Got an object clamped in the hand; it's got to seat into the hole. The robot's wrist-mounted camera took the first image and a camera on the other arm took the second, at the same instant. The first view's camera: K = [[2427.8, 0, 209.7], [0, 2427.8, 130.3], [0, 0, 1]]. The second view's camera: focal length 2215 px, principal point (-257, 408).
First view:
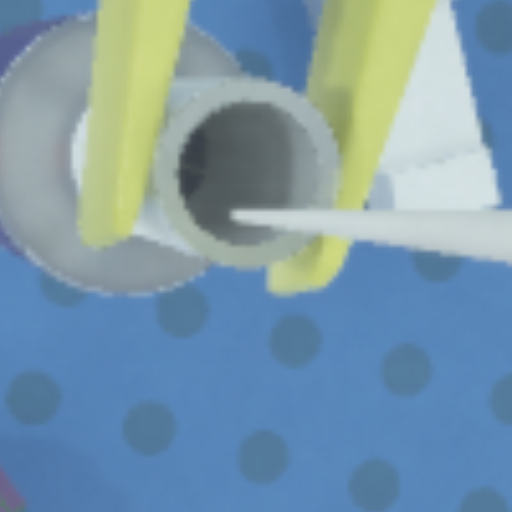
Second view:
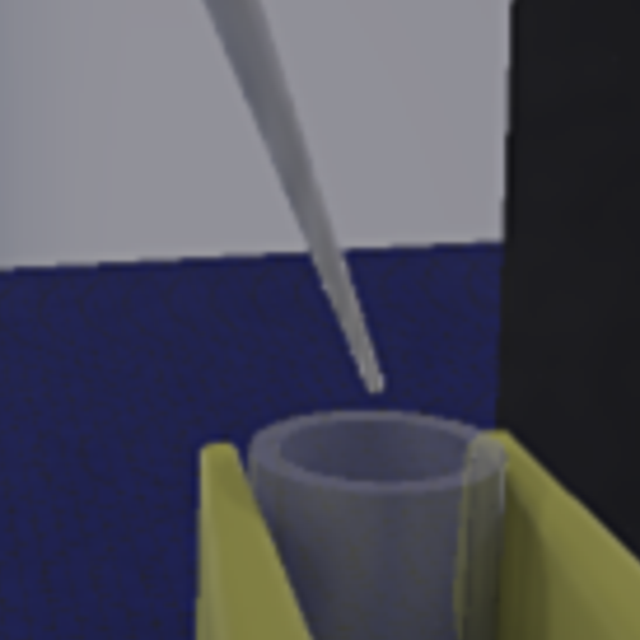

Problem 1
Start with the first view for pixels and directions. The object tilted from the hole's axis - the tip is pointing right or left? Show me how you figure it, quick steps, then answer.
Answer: Tip at (236, 215)
30 mm back along its center line: (455, 231)
If it were straight, that would be at (321, 237)
The difference has a component of 142.0 px right
At about 12.7 px/mm, that's 142.0 / 12.7 = 11.2 mm
Its back end leans asin(11.2 / 30) = 22° that way, so its tip points left
=> Left
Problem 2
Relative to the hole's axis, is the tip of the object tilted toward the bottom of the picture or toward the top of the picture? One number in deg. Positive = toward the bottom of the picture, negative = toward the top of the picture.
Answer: 0
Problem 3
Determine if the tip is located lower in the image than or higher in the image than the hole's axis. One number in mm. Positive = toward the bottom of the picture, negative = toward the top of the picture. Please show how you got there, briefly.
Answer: Tip at (236, 215), hole at (249, 173)
Gap along the axis ≈ 3.1 mm
Pushed straight in, it lands at (229, 213)
Its miss has a component of 39.8 px toward the bottom of the picture
Scale that way ≈ 11.29 px/mm
Offset = 39.8 / 11.29 = 3.5 mm
=> +3.5
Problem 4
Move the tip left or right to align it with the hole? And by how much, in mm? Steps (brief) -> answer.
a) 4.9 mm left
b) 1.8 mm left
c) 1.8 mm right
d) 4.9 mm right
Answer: Tip at (236, 215), hole at (249, 173)
Gap along the axis ≈ 3.1 mm
Pushed straight in, it lands at (229, 213)
Its miss has a component of 19.7 px left
Scale that way ≈ 11.04 px/mm
Offset = 19.7 / 11.04 = 1.8 mm
=> c
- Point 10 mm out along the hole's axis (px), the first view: (274, 178)
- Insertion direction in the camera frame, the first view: [-0.20, -0.02, 0.98]
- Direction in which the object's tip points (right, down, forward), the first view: [-0.55, -0.01, 0.83]
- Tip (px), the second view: (376, 388)
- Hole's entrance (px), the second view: (376, 449)
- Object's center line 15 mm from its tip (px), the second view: (307, 200)
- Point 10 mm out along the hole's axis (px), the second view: (381, 308)
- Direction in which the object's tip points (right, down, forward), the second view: [0.41, 0.83, 0.37]
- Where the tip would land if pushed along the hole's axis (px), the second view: (375, 430)
